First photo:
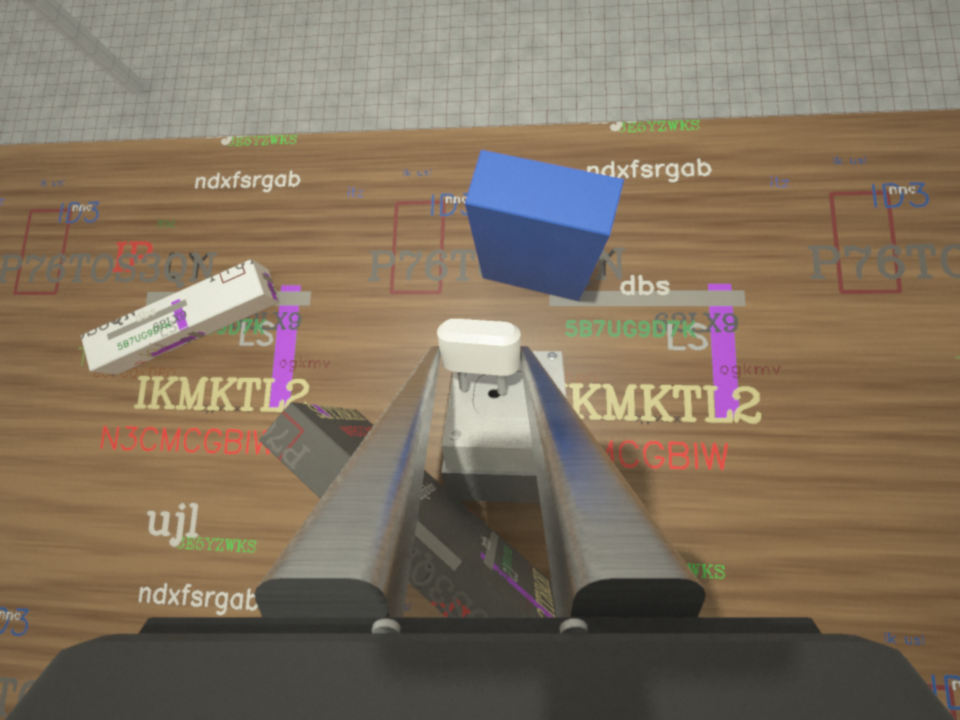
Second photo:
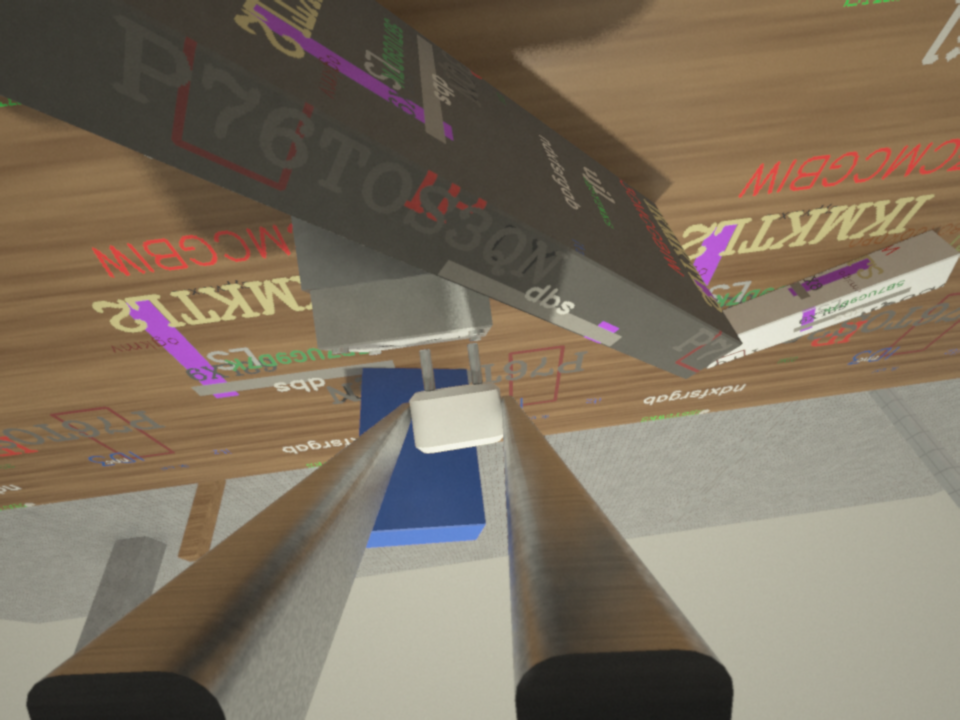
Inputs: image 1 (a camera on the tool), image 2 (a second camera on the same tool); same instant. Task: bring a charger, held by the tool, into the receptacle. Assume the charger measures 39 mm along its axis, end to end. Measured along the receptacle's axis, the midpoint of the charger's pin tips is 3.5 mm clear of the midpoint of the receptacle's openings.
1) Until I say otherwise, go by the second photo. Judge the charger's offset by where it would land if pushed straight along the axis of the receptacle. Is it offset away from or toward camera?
Toward
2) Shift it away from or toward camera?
Away
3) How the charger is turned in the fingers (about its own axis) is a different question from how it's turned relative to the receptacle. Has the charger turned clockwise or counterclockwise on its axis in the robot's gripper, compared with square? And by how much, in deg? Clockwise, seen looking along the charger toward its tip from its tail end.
clockwise, 10 deg
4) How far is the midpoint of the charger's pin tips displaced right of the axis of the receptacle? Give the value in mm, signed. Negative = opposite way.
14.8
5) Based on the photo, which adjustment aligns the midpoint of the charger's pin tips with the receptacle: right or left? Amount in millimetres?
left, 14.8 mm
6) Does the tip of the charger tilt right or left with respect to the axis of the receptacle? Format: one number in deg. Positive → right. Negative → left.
0
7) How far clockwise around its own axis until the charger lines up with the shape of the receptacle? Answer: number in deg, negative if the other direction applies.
-6
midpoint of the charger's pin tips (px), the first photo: (482, 390)
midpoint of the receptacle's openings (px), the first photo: (513, 393)
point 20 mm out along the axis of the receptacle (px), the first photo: (513, 364)
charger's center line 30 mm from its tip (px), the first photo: (479, 344)
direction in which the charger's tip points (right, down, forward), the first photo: [0.06, 0.72, 0.69]
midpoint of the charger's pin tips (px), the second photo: (448, 346)
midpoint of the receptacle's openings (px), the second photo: (410, 342)
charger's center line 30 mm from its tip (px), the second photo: (458, 421)
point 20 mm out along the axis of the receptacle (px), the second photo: (417, 392)
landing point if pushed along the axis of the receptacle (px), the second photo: (447, 337)
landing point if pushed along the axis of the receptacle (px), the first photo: (483, 394)
